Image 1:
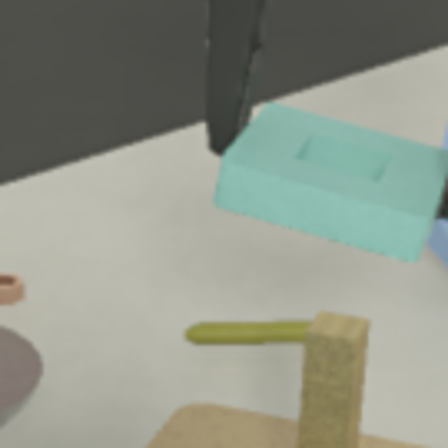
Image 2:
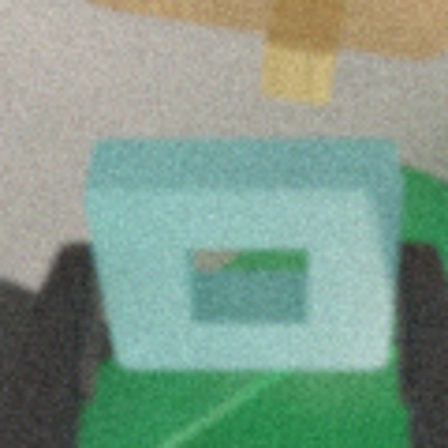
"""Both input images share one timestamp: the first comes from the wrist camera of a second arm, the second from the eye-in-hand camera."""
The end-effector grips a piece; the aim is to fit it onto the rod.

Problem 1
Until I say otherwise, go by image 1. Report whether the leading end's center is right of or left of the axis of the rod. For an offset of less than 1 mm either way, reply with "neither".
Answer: Left
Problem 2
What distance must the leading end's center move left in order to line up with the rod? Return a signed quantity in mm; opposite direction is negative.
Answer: -2
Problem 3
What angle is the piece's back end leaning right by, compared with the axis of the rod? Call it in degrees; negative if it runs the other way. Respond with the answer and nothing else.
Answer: +9
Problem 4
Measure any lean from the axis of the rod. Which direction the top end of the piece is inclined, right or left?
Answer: It is inclined to the right.
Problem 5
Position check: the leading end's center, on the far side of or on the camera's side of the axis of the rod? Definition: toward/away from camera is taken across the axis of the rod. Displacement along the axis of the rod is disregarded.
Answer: Camera's side
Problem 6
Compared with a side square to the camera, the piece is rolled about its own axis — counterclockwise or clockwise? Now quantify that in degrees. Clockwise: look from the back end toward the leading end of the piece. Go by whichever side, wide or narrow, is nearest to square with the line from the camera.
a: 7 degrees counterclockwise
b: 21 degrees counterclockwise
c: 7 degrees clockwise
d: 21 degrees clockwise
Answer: c
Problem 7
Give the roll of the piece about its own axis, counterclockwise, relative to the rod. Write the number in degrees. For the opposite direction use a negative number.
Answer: +5
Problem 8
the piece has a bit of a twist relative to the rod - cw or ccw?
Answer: ccw
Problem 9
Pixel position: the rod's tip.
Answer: [338, 325]
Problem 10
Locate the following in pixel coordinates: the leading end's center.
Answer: [333, 200]
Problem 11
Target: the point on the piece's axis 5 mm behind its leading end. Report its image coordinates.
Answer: [340, 173]
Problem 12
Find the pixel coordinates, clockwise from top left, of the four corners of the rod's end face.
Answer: [320, 310], [370, 319], [356, 340], [305, 330]
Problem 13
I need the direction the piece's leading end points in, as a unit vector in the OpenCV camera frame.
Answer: [-0.19, 0.83, 0.52]
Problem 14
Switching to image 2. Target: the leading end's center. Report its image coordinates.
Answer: [250, 235]
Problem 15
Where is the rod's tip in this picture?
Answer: [296, 76]
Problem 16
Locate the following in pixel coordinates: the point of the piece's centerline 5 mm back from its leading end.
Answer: [248, 267]
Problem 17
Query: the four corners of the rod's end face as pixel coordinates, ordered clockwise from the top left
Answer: [263, 44], [334, 56], [327, 106], [260, 94]
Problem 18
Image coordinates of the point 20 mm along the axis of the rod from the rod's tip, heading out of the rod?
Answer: [271, 190]
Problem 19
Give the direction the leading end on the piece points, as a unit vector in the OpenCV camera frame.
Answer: [0.00, -0.78, 0.62]
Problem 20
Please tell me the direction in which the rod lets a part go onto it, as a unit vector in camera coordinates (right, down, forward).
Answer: [0.15, -0.79, 0.59]
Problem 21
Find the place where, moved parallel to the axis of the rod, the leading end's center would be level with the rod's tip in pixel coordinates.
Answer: [282, 92]
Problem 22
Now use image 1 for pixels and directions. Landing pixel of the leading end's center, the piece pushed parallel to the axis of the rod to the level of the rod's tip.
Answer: [323, 331]
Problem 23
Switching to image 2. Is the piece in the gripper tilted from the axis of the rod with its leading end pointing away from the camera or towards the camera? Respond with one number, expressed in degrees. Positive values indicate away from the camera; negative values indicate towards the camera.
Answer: +3
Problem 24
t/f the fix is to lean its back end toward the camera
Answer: false
